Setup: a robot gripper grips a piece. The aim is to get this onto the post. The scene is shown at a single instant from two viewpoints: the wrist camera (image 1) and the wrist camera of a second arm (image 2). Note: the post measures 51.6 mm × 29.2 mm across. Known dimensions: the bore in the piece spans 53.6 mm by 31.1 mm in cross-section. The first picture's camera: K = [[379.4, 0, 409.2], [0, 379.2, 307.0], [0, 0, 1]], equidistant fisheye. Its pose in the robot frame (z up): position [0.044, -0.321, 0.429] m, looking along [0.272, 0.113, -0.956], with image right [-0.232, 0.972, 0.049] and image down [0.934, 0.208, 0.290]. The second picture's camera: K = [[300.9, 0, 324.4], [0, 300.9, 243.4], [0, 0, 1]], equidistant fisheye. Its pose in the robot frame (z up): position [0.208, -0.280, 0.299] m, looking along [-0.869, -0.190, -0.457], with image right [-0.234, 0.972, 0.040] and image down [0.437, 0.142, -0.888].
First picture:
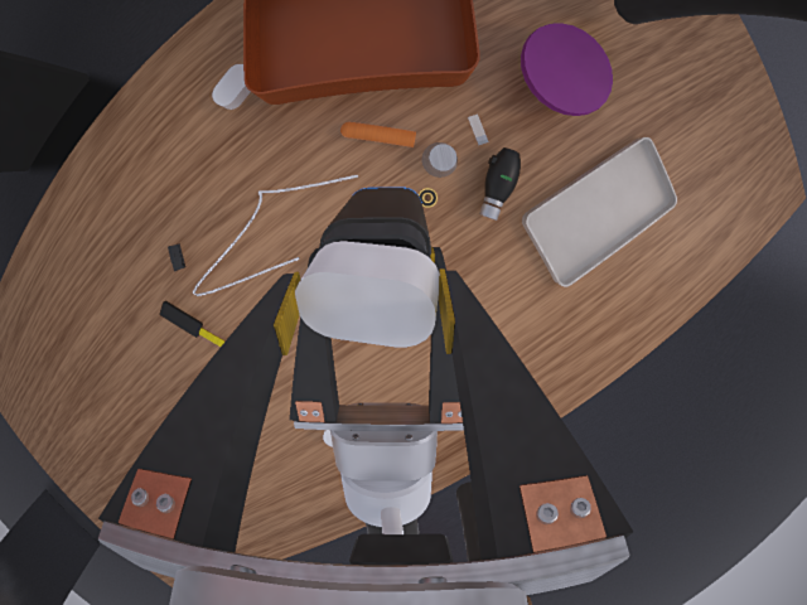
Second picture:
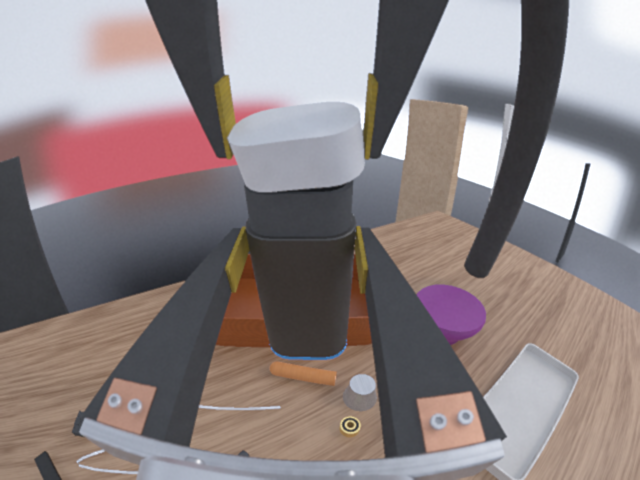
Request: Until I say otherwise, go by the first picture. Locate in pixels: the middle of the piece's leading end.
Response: (375, 277)
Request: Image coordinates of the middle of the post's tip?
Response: (370, 266)
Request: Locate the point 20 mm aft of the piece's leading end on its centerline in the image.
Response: (365, 306)
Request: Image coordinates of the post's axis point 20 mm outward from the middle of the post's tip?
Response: (366, 283)
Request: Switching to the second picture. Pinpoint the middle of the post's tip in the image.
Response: (298, 179)
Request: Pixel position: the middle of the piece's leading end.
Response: (302, 166)
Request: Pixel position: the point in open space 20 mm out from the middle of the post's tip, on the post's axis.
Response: (296, 139)
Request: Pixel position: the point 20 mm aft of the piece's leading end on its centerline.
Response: (294, 128)
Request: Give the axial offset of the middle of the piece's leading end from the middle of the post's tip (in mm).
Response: 7.7 mm
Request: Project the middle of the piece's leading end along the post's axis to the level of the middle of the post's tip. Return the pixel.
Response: (303, 181)
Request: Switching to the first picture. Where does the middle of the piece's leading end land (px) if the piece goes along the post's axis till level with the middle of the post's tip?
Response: (376, 271)
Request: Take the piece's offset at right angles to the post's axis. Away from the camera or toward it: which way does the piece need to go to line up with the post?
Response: toward
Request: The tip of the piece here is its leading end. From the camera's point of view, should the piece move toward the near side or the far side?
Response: Toward the near side.
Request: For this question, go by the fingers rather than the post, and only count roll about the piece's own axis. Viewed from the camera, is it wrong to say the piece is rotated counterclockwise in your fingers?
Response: Yes
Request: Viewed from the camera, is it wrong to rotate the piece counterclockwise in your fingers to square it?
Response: No
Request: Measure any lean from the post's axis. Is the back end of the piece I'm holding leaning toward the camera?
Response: No.
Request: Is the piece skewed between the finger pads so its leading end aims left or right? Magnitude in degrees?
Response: Right, 9.3 deg
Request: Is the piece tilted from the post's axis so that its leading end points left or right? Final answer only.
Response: Right
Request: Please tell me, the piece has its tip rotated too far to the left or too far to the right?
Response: Too far to the right.
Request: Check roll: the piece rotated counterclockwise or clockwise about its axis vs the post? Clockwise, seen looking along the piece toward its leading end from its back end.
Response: Clockwise
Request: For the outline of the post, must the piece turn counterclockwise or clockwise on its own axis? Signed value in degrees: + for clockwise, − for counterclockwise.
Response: -4.0
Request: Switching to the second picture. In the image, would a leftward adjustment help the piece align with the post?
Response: Yes
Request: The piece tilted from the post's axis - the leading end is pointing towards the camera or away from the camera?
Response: Away
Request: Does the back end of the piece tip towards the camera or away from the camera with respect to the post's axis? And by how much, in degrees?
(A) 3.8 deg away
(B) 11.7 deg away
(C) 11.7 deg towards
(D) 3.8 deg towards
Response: C
